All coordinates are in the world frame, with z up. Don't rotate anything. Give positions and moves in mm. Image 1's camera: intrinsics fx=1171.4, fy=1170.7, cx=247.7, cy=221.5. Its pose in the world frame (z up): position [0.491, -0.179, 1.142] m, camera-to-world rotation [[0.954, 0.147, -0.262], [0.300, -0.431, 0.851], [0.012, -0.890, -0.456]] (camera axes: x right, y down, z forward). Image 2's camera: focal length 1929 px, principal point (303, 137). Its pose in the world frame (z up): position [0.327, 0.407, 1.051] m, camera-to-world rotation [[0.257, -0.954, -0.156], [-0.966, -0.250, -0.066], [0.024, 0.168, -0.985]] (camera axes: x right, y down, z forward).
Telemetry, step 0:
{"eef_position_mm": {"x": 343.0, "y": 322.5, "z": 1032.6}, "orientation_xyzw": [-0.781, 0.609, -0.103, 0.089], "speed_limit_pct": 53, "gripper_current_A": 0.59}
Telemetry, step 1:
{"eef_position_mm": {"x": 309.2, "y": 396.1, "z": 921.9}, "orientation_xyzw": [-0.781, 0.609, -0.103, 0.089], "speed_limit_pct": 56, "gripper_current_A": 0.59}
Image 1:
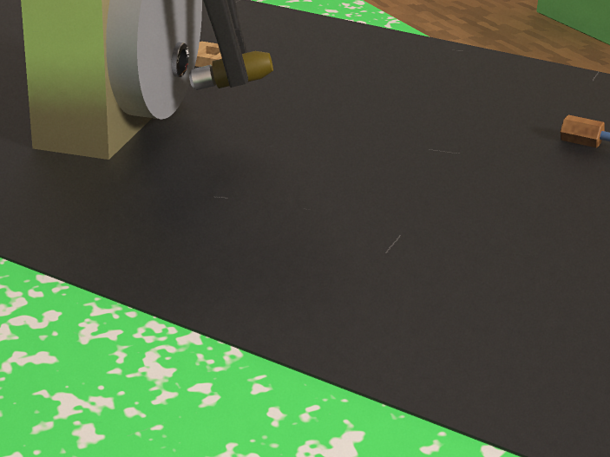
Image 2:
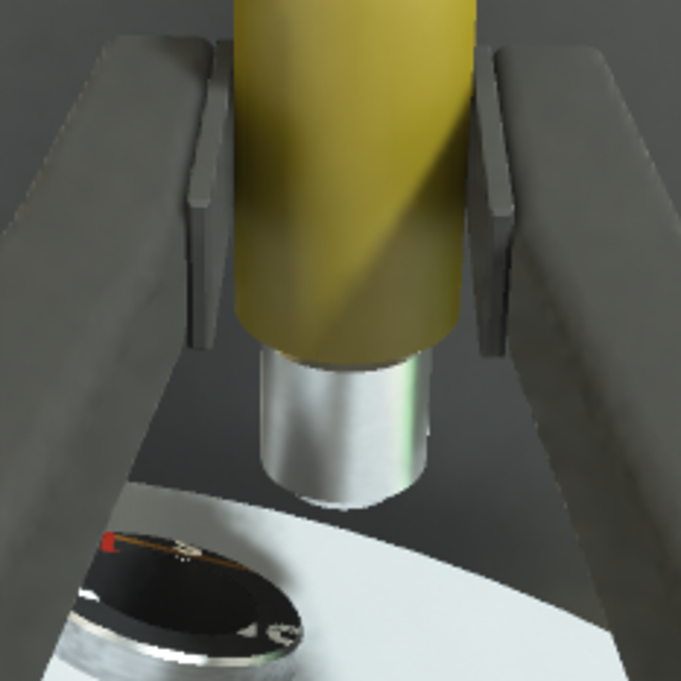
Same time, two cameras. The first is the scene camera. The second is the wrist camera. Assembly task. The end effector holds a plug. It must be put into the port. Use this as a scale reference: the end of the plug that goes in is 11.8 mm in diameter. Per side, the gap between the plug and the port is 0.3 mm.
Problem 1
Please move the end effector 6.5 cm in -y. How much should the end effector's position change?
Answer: {"x": 0.0, "y": -65.0, "z": 0.0}
